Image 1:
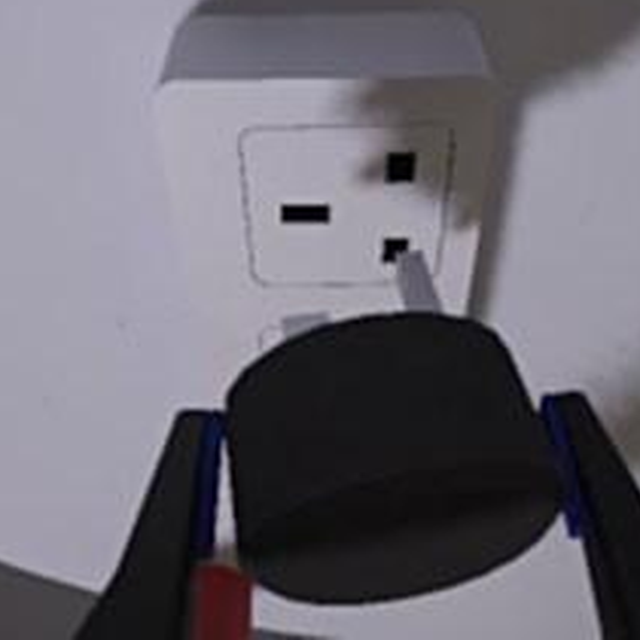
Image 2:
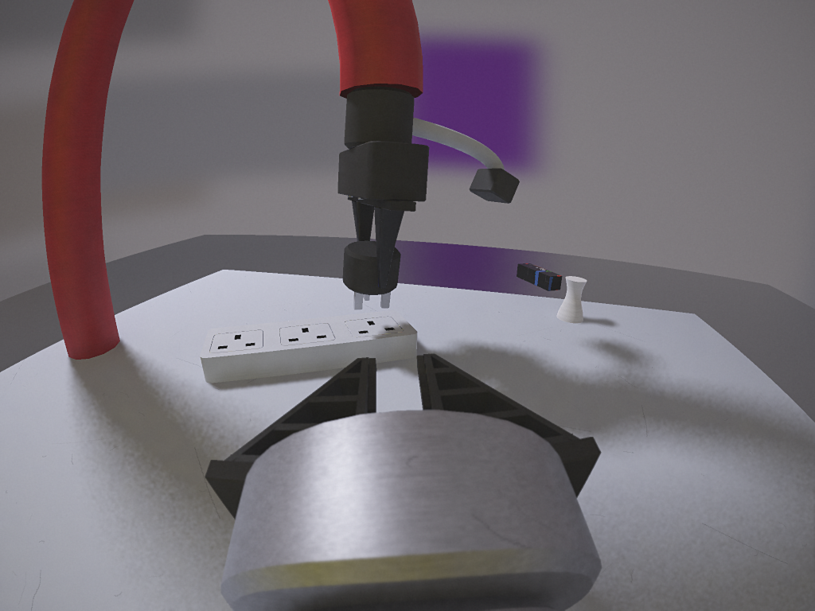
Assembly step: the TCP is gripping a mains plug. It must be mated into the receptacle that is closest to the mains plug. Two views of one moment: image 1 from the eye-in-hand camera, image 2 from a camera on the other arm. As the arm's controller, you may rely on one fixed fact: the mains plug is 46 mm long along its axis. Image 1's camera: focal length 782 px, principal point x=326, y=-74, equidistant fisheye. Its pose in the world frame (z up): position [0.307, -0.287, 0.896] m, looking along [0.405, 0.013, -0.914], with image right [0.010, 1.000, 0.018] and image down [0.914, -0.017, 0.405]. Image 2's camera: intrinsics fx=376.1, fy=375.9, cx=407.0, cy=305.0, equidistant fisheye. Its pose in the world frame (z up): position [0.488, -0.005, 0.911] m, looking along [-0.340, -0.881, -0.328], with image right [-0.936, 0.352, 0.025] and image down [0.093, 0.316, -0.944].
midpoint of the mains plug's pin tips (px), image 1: x=349, y=314
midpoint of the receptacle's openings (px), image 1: x=346, y=213
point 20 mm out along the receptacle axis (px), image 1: x=351, y=296
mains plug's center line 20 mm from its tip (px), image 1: x=372, y=408
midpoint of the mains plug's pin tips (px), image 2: x=368, y=302
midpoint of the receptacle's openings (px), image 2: x=373, y=326
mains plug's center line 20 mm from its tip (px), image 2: x=370, y=279
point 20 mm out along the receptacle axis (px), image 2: x=373, y=303
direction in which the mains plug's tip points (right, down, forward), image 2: [-0.11, 0.89, 0.43]
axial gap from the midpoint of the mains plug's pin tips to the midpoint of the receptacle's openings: 20.7 mm
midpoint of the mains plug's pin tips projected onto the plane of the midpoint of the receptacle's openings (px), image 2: x=368, y=326
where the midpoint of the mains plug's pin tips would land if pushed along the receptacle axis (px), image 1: x=344, y=228
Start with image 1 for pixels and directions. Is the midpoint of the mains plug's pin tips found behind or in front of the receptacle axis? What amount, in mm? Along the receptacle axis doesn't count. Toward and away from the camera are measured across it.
4.1 mm behind
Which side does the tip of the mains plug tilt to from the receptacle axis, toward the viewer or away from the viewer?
away
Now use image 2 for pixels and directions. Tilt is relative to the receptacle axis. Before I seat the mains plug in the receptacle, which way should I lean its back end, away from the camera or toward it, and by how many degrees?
Away from the camera, by 7 degrees.
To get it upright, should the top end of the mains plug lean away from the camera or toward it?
away
